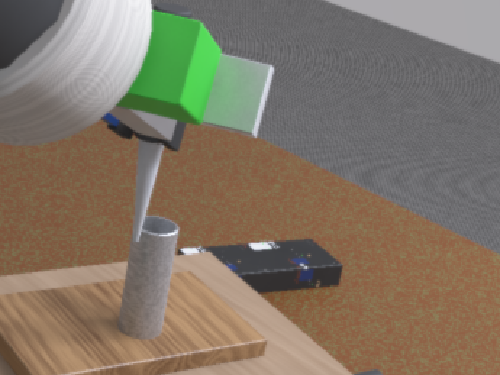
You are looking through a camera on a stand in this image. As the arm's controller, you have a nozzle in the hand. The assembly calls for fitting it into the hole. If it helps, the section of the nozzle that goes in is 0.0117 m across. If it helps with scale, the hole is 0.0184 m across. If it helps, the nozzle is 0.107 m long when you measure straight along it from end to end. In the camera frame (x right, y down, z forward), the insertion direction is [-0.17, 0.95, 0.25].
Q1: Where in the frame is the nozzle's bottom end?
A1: [135, 240]
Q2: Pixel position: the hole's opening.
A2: [156, 225]
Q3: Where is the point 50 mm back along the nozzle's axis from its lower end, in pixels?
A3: [152, 135]
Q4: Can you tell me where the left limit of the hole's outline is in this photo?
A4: [136, 222]
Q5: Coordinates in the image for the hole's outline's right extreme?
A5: [176, 228]
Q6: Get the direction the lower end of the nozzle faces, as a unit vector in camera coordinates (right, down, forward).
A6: [-0.17, 0.95, 0.25]
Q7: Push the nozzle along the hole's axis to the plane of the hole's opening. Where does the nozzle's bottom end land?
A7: [135, 243]
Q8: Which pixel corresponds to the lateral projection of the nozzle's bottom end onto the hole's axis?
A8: [156, 222]
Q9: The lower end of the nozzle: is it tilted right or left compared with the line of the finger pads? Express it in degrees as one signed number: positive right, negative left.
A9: 0.0
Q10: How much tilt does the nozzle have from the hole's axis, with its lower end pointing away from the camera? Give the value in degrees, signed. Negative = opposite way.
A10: 0.0
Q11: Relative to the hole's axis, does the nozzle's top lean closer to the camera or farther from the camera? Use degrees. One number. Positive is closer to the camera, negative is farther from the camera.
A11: 0.0
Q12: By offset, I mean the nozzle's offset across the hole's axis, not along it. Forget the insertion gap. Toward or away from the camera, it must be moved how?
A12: Away from the camera
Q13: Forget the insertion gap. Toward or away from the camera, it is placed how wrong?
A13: Too much toward the camera
